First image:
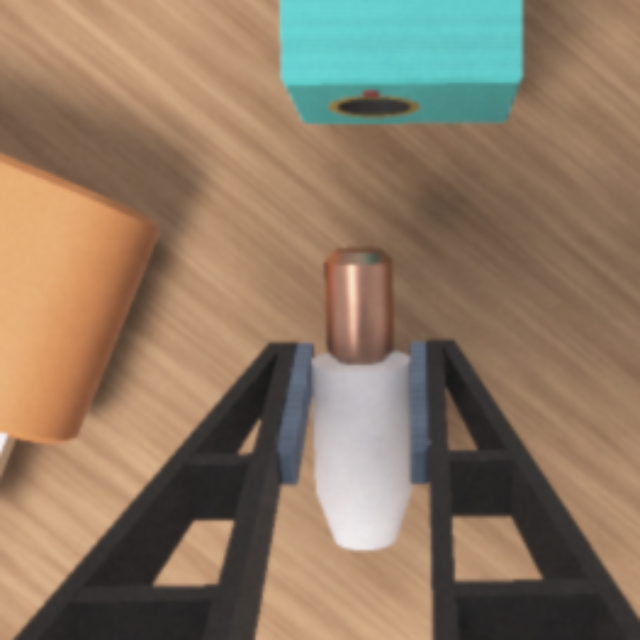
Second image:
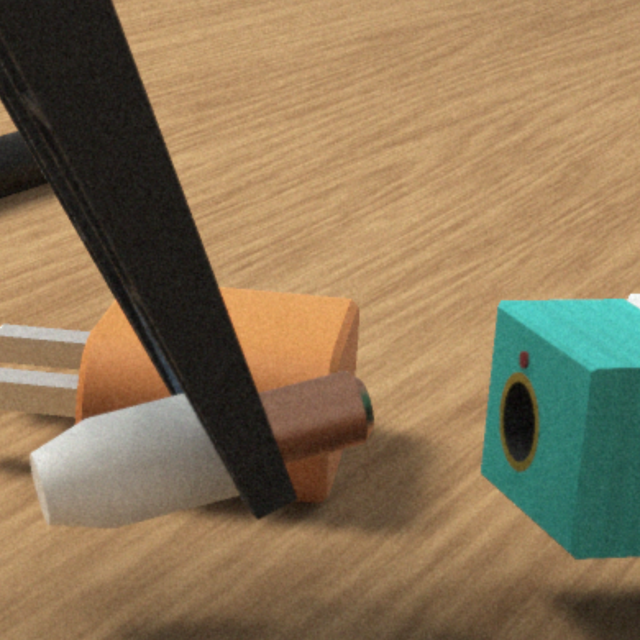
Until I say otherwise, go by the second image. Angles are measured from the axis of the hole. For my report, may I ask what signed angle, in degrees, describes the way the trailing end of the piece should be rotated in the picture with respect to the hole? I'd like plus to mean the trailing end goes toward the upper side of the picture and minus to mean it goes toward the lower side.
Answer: +13°
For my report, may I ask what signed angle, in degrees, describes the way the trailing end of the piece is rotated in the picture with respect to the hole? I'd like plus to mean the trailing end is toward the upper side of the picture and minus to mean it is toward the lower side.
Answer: -13°
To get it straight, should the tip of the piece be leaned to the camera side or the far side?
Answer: Lean it 4° to the far side.
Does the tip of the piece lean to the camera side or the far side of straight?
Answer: It leans to the camera side, by 4°.
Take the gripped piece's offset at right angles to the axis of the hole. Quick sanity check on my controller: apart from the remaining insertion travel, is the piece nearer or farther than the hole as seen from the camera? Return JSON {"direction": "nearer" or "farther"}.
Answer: {"direction": "farther"}
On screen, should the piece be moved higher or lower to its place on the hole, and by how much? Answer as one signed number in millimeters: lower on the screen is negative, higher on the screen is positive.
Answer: -2 mm
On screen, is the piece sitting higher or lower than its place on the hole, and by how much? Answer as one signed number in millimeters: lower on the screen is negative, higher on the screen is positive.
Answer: +2 mm
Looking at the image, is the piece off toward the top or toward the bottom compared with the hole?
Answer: It's off toward the top of the image.
